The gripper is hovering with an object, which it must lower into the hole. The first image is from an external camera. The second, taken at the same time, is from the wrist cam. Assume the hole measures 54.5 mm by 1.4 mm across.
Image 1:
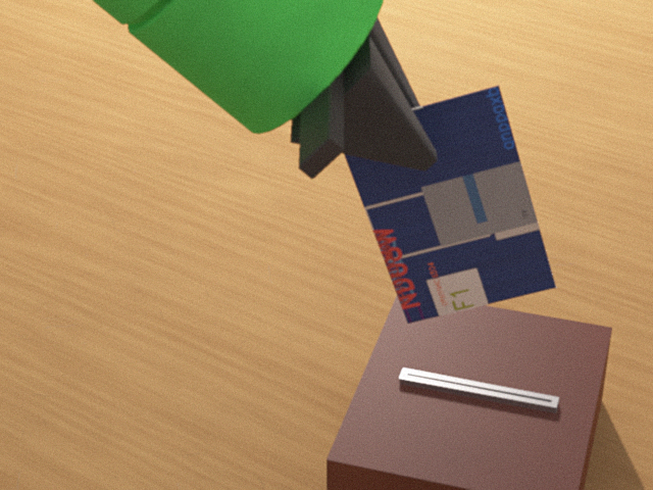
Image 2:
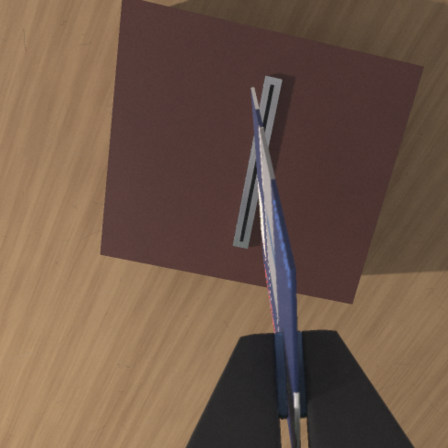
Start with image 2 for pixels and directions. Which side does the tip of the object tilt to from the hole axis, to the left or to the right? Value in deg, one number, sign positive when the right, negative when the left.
-4
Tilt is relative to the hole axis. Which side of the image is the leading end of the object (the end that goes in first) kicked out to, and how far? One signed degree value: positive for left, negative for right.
4°
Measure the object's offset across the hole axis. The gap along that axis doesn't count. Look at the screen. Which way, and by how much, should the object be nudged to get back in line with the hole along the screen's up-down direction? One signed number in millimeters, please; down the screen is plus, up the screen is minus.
-1.0 mm
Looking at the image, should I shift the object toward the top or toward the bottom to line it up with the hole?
Shift it toward the top of the image.
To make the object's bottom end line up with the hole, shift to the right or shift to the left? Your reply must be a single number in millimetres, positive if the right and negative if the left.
-0.8
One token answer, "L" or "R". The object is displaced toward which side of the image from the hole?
R
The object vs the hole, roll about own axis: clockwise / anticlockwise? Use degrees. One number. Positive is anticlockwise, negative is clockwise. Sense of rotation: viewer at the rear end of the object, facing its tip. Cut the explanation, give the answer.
17
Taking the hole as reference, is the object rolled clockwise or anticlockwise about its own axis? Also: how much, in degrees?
17 deg anticlockwise
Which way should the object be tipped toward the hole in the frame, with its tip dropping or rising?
dropping
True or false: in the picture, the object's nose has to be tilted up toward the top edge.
False
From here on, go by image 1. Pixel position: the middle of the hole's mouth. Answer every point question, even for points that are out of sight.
[478, 387]
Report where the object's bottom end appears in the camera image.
[481, 305]
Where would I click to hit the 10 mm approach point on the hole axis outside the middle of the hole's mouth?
[479, 366]
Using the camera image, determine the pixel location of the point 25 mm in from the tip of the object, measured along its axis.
[463, 252]
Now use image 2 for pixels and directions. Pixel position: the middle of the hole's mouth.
[256, 167]
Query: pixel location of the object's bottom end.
[259, 185]
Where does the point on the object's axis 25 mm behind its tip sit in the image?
[266, 227]
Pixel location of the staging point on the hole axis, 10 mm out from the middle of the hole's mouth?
[256, 170]
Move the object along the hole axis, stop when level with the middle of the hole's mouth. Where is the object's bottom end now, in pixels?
[258, 170]
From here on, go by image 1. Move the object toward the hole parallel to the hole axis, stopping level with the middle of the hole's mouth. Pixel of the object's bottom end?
[475, 388]
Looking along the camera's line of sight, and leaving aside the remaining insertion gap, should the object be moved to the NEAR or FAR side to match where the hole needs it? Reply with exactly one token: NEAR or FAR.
FAR
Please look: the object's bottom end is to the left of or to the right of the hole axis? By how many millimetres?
1.0 mm left
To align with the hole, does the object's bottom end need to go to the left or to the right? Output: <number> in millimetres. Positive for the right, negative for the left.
1.0
